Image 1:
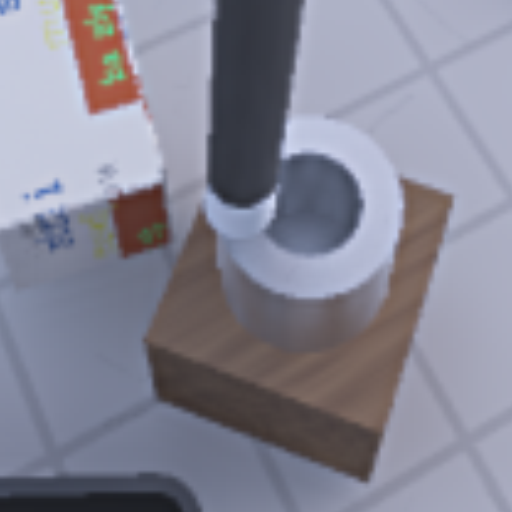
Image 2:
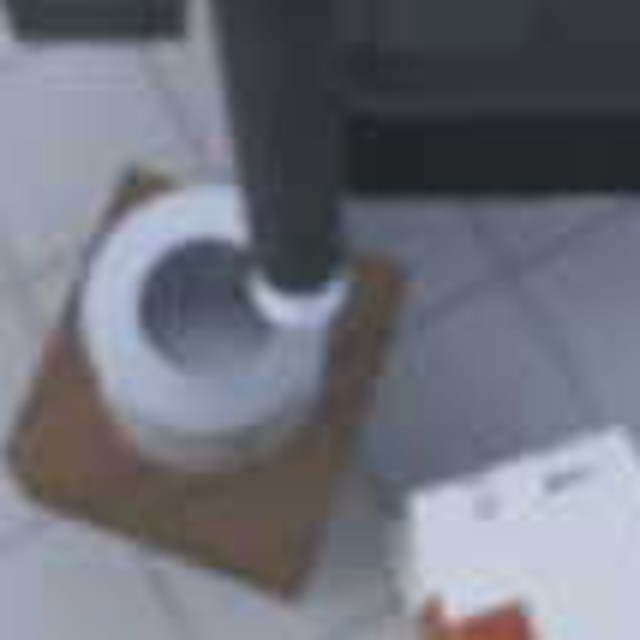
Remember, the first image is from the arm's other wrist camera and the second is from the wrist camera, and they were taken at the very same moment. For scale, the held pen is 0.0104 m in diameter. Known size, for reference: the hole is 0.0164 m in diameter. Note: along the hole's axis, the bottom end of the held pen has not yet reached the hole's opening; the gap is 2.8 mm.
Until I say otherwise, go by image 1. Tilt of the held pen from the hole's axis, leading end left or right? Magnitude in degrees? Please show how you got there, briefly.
Leading end at (239, 206)
50 mm back along its center line: (254, 46)
If it were straight, that would be at (235, 44)
The difference has a component of 19.9 px right
At about 8.29 px/mm, that's 19.9 / 8.29 = 2.4 mm
Its rear end leans asin(2.4 / 50) = 3° that way, so its leading end points left
So: Left, 3°
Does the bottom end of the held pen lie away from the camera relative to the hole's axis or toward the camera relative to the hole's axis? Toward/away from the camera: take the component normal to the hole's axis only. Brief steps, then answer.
Image 1: leading end at (239, 206), hole at (309, 203)
Image 2: leading end at (299, 284), hole at (207, 305)
Let g be the gap along the axis, d the offset away from image 1's camera, and s the offset to the right in image 1
s ≈ -10.6 mm
In image 1 it looks -1.3 mm out along the axis: 0.38 g + 0.92 d + 0.06 s = -1.3
In image 2 it looks 1.3 mm out along the axis: 0.26 g - 0.96 d + 0.11 s = 1.3
Solving: g = 2.7 mm, d = -1.8 mm
So: Toward
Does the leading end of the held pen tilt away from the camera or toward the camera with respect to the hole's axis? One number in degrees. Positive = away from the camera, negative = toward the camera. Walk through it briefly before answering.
If it were straight, the held pen would be seen about 22° from end-on
It's seen about 22° from end-on
Its rear end leans 22 - 22 = 0°
So: 0
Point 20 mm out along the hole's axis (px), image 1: (313, 147)
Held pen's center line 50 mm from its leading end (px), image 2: (286, 132)
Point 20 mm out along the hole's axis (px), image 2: (203, 255)
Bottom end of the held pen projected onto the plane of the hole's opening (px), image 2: (299, 291)
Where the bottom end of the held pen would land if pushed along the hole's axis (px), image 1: (239, 214)
